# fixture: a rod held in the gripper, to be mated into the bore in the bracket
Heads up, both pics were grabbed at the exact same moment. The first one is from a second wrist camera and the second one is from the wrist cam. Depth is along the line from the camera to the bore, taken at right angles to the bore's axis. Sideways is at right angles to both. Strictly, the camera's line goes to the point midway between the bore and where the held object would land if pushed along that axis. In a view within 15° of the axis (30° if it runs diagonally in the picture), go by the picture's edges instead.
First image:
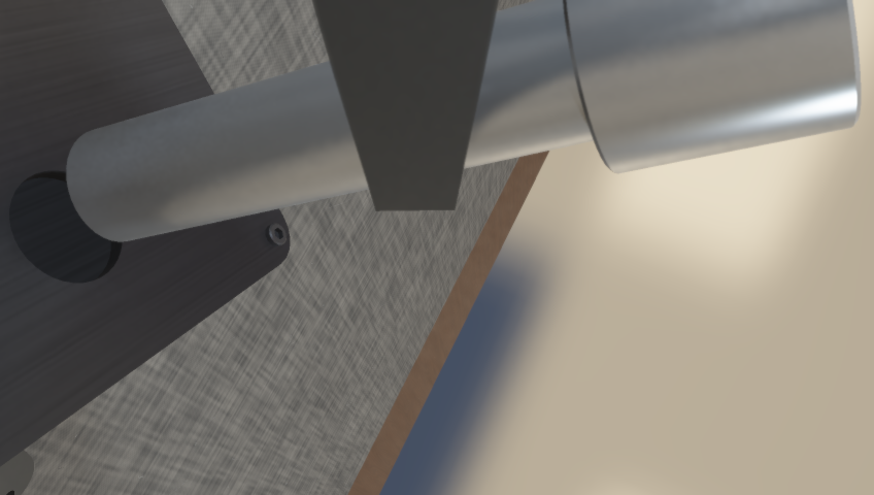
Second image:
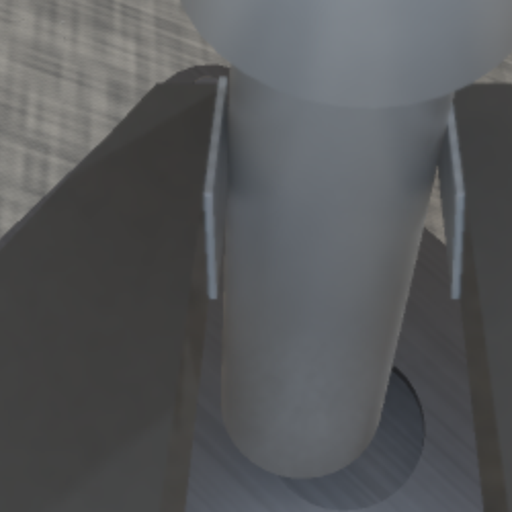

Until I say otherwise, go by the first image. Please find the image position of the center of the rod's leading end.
[113, 185]
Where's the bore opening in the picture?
[69, 226]
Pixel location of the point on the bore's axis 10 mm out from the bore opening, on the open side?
[106, 204]
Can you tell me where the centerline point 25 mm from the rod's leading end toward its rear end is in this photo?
[246, 151]
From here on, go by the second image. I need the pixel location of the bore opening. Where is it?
[344, 427]
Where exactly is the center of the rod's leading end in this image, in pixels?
[301, 401]
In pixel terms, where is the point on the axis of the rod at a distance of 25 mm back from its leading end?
[314, 293]
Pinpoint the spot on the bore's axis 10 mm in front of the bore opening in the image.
[344, 410]
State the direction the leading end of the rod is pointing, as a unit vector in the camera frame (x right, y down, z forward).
[-0.07, 0.58, 0.81]
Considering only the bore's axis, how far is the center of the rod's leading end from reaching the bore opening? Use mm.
8.3 mm
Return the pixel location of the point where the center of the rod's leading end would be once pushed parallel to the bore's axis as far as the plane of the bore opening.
[302, 416]
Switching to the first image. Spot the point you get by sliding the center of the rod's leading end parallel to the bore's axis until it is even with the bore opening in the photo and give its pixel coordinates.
[82, 203]
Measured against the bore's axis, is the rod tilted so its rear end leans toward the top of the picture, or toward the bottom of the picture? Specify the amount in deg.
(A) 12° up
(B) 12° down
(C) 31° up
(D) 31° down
B
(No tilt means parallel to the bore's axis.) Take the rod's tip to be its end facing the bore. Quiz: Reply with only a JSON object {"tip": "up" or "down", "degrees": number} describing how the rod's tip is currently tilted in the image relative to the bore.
{"tip": "up", "degrees": 12}
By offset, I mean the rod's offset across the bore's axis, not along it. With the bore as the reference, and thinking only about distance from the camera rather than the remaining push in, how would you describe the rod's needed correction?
Closer to the camera
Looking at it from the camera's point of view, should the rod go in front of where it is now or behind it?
front
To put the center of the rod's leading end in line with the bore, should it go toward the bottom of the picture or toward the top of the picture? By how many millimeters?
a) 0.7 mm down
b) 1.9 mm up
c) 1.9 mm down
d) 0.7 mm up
c
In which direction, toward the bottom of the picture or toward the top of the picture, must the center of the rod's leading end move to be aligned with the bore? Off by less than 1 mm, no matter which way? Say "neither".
down
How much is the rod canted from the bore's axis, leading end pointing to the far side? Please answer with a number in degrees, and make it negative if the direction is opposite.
-5
